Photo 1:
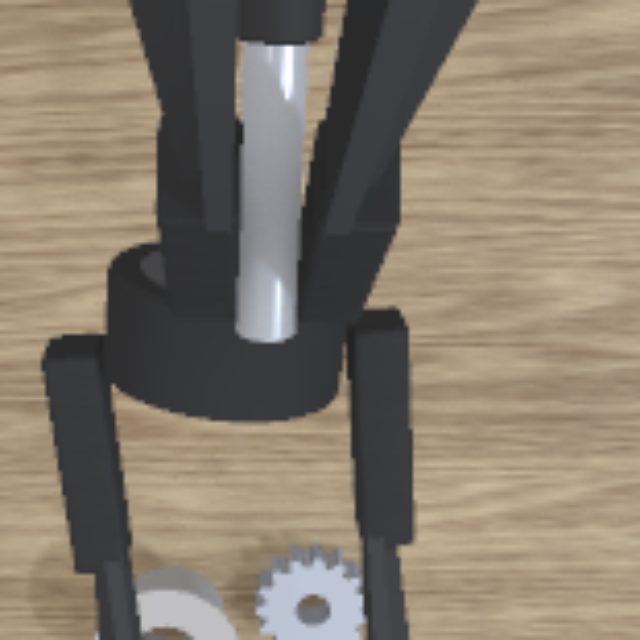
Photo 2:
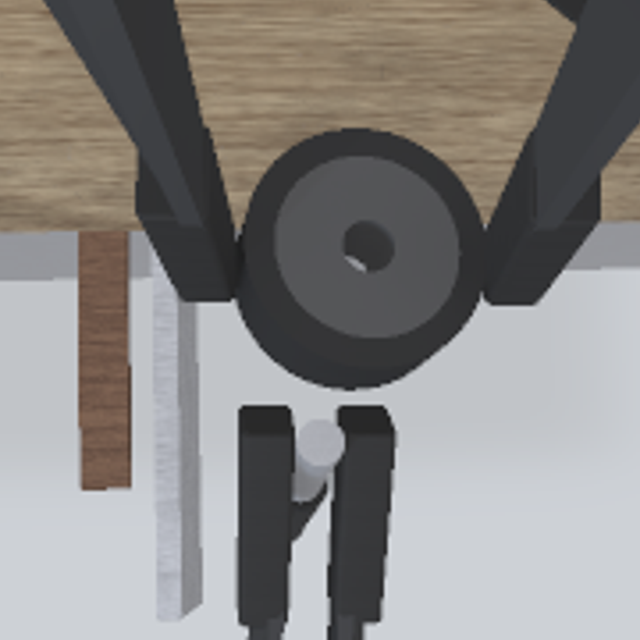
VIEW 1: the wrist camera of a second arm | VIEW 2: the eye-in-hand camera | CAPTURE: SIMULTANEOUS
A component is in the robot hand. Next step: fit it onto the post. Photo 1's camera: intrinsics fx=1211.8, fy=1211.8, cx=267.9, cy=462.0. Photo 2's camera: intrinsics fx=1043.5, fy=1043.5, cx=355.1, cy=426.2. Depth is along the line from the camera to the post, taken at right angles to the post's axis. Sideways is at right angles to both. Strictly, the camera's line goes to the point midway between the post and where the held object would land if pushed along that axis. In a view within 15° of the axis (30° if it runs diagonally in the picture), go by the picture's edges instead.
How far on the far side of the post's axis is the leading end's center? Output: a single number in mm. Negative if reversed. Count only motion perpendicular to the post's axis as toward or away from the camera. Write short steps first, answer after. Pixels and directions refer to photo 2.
Photo 2: leading end at [345, 279], post at [320, 442]
Photo 1: leading end at [232, 273], post at [265, 330]
Let g be the gap along the axis, d the offset away from photo 2's camera, and s the offset to the right in photo 2
s ≈ -6.7 mm
In photo 2 it looks 28.1 mm out along the axis: 0.23 g + 0.97 d + 0.08 s = 28.1
In photo 1 it looks -9.3 mm out along the axis: 0.92 g - 0.35 d + 0.16 s = -9.3
Solving: g = 2.1 mm, d = 29.0 mm
Final answer: 29.0
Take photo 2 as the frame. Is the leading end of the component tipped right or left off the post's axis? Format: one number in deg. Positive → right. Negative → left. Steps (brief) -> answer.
Leading end at [345, 279]
10 mm back along its center line: [357, 261]
If it were straight, that would be at [352, 258]
The difference has a component of 5.8 px right
At about 5.88 px/mm, that's 5.8 / 5.88 = 1.0 mm
Its back end leans asin(1.0 / 10) = 6° that way, so its leading end points left
Final answer: -6
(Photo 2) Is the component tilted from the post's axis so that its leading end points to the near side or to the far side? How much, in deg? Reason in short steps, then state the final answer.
If it were straight, the component would be seen about 22° from end-on
It's seen about 22° from end-on
Its back end leans 22 - 22 = 0°
Final answer: 0 degrees
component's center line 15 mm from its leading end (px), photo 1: [223, 356]
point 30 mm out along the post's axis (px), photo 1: [259, 507]
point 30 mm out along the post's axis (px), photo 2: [342, 399]
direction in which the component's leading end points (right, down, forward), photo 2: [-0.22, 0.17, 0.96]
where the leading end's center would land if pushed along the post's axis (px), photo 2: [344, 284]
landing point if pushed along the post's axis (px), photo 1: [232, 260]
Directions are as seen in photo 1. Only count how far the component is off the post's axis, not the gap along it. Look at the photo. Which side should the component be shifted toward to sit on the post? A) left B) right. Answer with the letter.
B
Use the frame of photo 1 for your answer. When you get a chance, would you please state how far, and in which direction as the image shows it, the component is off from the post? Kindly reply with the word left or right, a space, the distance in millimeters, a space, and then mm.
left 5.4 mm
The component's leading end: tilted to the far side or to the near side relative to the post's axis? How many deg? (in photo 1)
far side, 3 degrees
